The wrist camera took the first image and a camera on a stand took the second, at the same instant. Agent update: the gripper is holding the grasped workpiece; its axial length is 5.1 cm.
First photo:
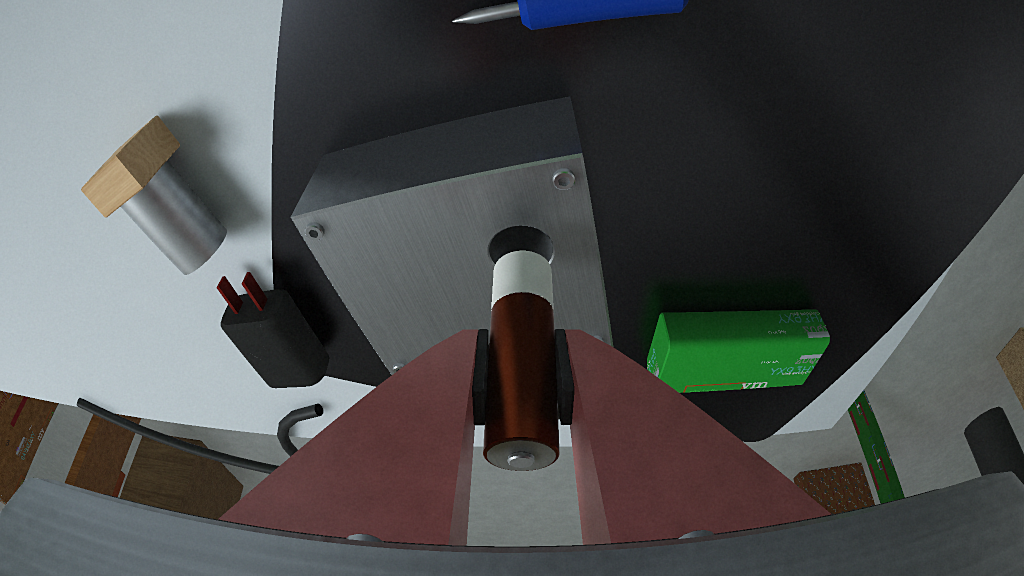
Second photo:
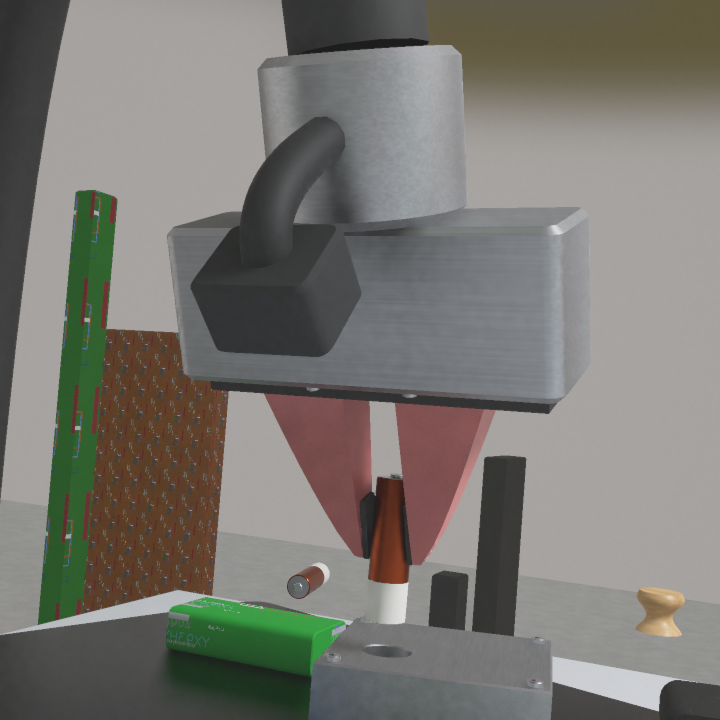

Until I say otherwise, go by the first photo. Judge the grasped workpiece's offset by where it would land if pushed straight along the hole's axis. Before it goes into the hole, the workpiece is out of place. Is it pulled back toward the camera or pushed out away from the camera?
Pulled back

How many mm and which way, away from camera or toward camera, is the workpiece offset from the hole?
4 mm toward the camera.

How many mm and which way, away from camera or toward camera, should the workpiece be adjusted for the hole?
4 mm away from the camera.
